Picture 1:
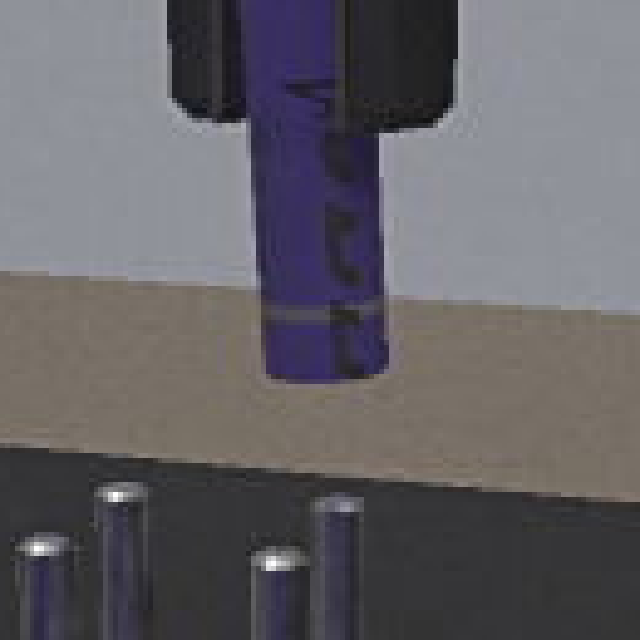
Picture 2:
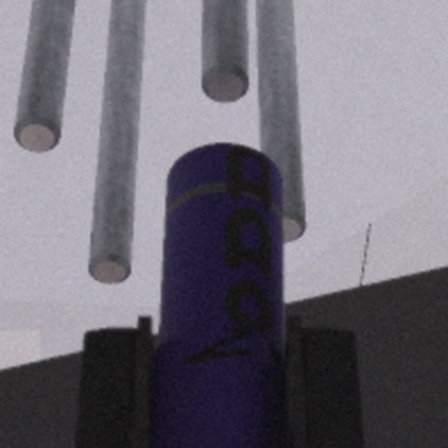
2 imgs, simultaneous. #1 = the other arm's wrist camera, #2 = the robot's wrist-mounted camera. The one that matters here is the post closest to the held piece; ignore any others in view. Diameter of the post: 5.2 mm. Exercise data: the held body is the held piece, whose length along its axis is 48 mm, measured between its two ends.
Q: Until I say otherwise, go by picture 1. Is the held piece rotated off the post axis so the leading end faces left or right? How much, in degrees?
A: right, 2.9°

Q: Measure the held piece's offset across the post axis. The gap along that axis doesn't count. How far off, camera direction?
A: 1.8 mm too close to the camera.

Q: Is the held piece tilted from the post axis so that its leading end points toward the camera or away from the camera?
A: away

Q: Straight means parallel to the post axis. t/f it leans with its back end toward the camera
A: true
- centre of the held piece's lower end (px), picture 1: (326, 369)
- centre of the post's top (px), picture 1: (339, 500)
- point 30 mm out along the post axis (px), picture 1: (339, 185)
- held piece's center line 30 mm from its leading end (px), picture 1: (308, 45)
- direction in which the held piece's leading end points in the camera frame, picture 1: [0.04, 0.94, 0.34]
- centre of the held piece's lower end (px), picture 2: (224, 183)
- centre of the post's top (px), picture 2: (225, 87)
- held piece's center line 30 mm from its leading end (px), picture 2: (220, 420)
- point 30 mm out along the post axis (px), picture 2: (226, 285)
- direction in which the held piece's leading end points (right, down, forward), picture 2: [0.02, -0.77, 0.64]
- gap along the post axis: 13.0 mm
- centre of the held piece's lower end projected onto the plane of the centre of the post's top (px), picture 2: (224, 103)
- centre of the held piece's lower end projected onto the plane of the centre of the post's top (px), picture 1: (326, 504)

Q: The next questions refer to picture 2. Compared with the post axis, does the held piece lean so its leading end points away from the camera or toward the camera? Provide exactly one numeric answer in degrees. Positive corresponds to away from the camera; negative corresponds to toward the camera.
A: -4.0
